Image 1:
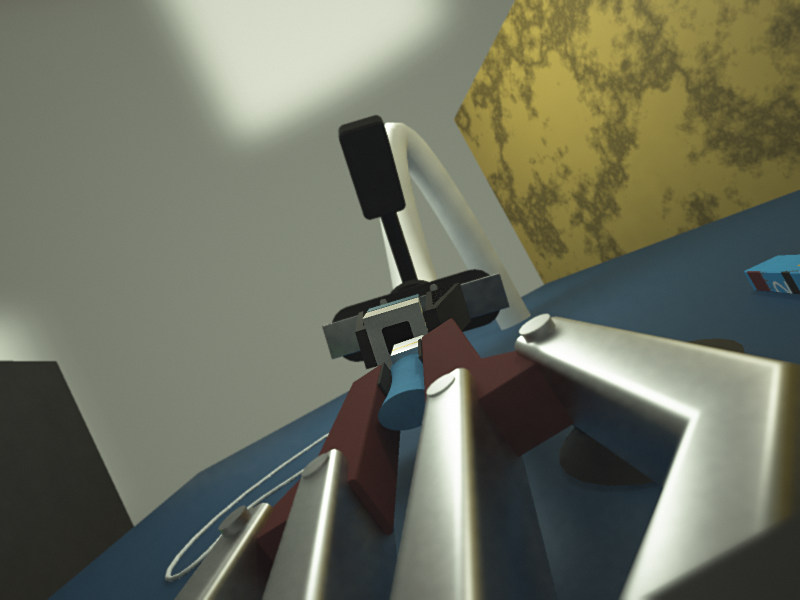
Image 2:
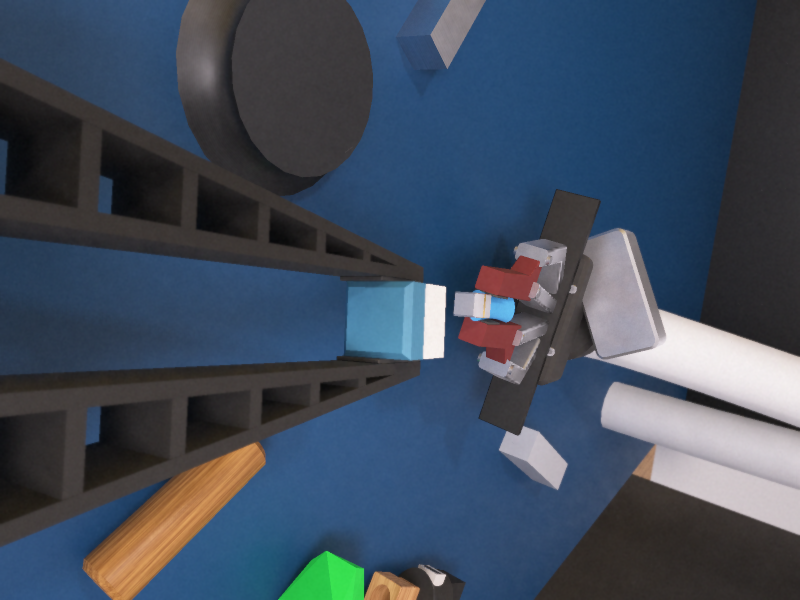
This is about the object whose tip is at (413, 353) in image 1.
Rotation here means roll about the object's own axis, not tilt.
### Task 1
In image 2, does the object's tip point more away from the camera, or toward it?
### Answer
toward

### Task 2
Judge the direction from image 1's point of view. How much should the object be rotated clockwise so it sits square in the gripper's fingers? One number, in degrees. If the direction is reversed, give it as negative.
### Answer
-14.4

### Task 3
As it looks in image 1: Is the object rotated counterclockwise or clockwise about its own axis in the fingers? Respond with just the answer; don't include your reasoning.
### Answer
clockwise
